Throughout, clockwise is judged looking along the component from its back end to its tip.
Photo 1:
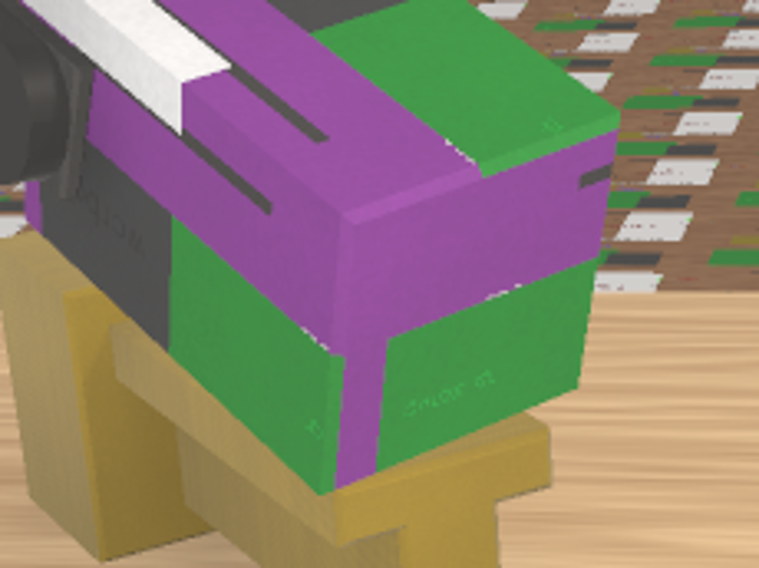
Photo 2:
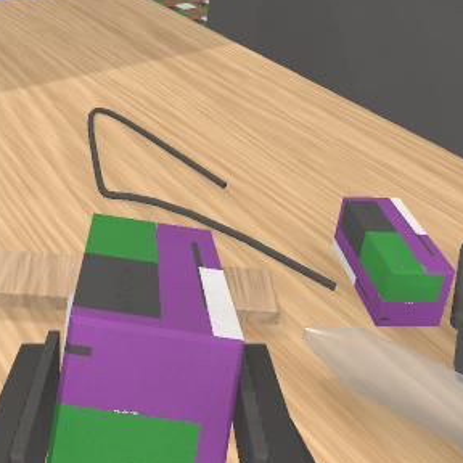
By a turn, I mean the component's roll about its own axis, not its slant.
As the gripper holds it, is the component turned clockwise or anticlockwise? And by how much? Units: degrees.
clockwise, 9 degrees

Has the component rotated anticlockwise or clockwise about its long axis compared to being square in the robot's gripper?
clockwise
